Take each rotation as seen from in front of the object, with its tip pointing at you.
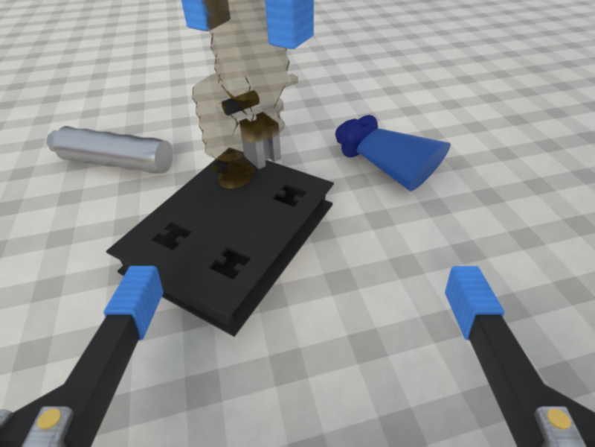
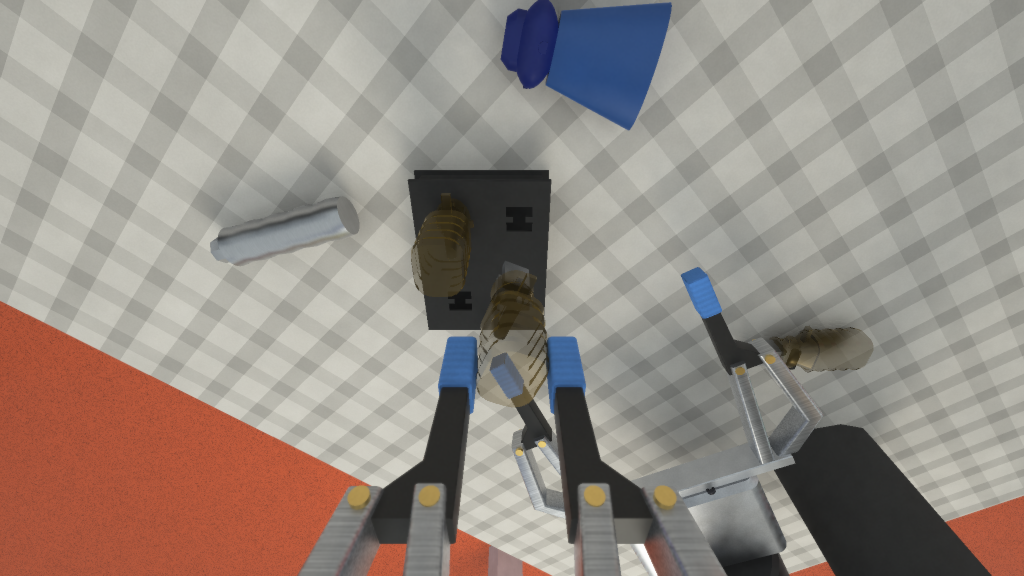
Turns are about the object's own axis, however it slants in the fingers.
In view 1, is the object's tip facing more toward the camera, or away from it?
away

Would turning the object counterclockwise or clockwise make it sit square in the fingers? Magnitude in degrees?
clockwise, 23.1°
